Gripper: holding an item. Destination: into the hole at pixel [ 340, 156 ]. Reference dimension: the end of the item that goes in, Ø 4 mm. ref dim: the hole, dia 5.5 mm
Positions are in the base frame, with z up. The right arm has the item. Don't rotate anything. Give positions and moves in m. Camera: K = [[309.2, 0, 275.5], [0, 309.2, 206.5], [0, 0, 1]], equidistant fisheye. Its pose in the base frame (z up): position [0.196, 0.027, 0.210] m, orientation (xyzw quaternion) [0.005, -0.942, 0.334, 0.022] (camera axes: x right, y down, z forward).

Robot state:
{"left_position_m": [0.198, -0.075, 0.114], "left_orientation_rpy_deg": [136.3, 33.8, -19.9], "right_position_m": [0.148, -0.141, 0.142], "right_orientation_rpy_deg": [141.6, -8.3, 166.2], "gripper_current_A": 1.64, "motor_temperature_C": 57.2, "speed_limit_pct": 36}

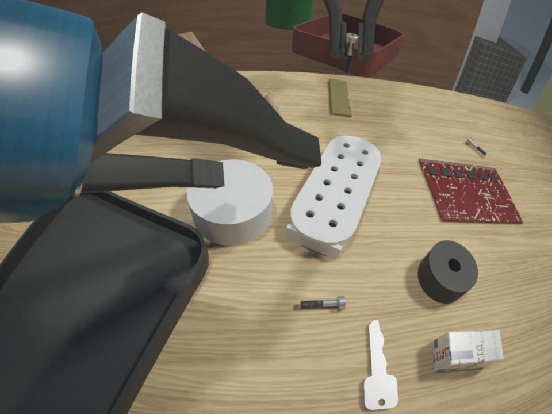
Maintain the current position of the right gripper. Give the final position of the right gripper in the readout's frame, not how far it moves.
[0.148, -0.141, 0.142]

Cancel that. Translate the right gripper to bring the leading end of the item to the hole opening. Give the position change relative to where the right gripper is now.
[-0.009, 0.001, -0.067]
